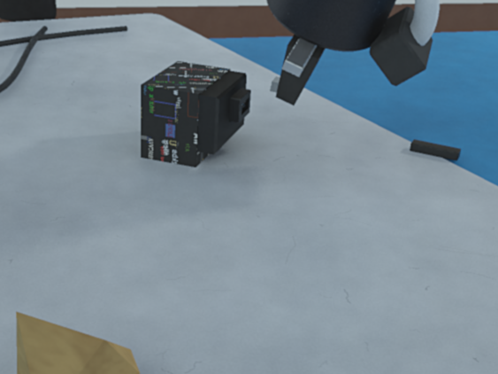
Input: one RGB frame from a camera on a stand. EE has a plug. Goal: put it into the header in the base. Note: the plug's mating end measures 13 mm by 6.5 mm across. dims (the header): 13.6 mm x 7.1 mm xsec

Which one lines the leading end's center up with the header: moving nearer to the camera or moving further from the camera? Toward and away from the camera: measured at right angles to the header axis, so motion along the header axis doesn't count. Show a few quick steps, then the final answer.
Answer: Leading end at (272, 83), header at (245, 106)
Gap along the axis ≈ 5.0 mm
Pushed straight in, it lands at (265, 82)
Its miss has a component of 16.1 px further from the camera
Scale that way ≈ 0.42 px/mm
Offset = 16.1 / 0.42 = 38.3 mm
Final answer: Nearer
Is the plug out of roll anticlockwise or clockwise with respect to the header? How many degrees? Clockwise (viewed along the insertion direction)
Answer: 1 degree clockwise
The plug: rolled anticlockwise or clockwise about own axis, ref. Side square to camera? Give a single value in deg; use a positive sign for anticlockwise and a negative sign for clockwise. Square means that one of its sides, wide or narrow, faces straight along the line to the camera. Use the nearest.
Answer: 17
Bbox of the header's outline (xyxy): [241, 97, 249, 115]
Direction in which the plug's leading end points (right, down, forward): [-0.97, -0.21, 0.15]
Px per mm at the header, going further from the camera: 0.5
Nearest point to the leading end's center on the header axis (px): (253, 107)
